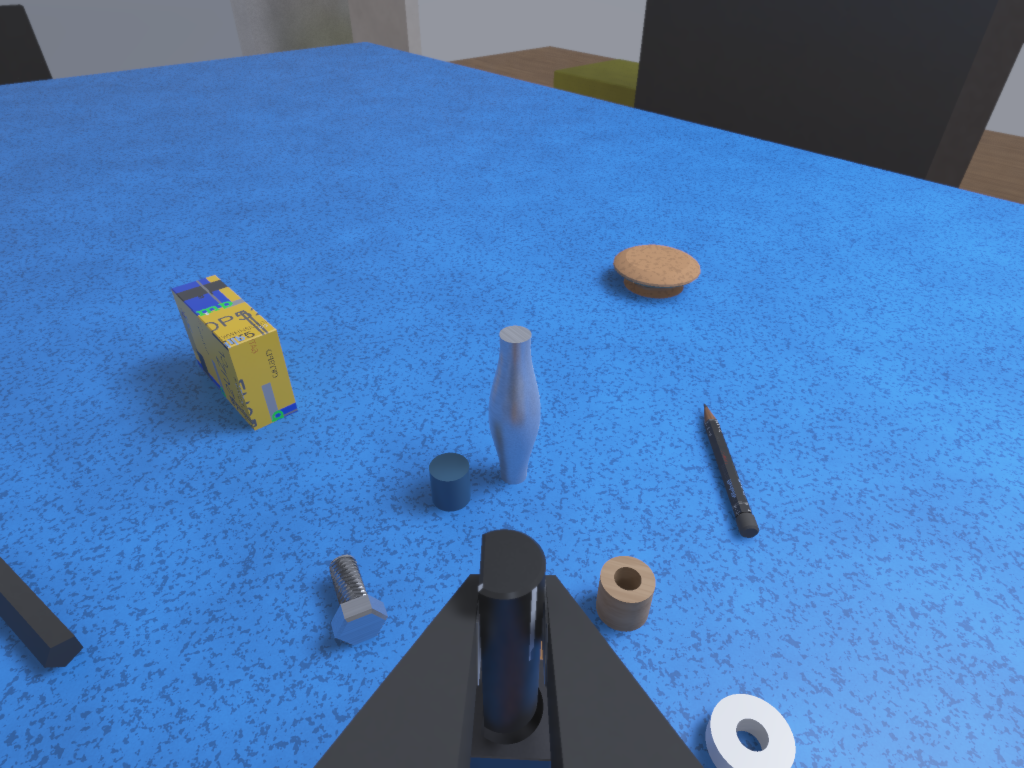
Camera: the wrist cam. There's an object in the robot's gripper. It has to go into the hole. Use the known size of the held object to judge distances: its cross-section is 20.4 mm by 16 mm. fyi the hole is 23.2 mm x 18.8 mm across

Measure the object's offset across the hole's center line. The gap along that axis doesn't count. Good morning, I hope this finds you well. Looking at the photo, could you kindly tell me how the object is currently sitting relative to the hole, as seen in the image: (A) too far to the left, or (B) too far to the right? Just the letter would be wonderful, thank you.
A
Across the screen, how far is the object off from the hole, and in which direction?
0.6 mm to the left
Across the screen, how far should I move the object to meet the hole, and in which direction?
0.6 mm to the right
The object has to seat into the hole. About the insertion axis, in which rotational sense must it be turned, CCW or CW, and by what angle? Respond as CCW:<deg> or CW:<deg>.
CW:2
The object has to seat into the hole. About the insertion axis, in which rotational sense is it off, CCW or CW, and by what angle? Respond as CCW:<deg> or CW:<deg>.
CCW:2
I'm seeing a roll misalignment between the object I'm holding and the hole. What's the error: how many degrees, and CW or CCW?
2° CCW
